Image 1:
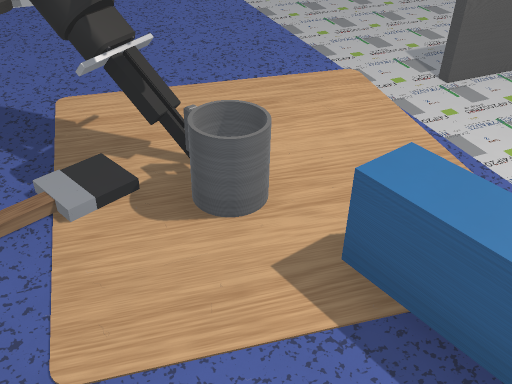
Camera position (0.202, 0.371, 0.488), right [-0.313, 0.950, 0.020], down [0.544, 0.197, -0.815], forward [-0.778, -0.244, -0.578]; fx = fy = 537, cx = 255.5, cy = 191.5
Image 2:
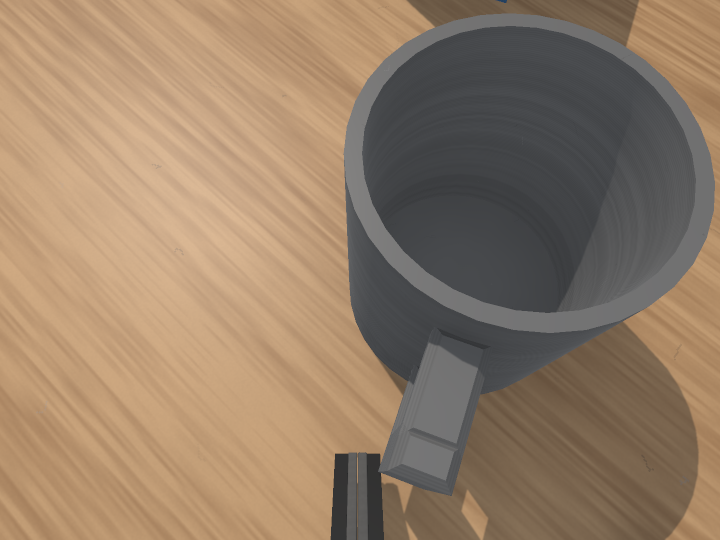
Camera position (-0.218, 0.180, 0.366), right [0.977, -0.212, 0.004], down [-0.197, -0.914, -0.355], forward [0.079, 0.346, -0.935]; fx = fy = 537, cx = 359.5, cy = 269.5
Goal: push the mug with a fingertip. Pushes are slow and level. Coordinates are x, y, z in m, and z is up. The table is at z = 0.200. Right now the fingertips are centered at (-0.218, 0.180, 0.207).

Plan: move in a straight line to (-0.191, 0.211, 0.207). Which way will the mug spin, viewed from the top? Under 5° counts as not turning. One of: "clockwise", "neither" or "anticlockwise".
neither
